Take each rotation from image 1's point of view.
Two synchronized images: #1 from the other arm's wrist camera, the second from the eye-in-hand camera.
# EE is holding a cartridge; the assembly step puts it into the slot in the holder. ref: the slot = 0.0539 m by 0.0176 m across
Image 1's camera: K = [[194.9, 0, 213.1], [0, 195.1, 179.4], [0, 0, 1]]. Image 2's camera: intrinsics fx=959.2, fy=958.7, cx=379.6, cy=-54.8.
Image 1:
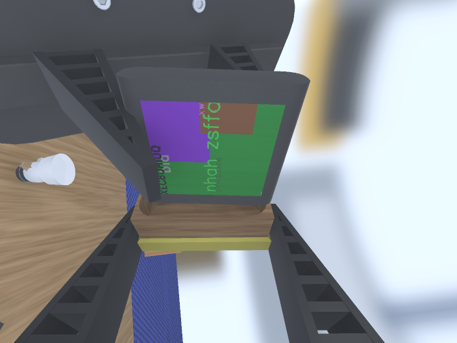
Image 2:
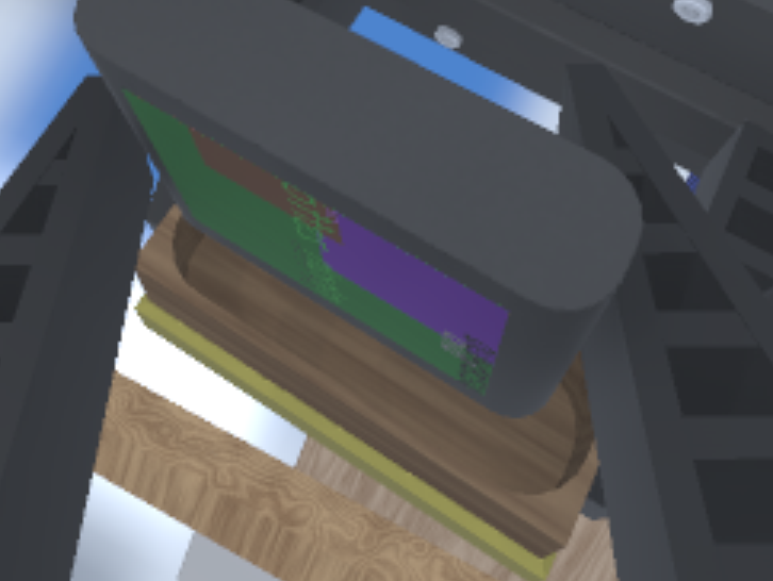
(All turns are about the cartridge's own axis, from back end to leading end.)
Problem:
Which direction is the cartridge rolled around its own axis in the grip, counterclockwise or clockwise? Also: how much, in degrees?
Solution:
31° clockwise
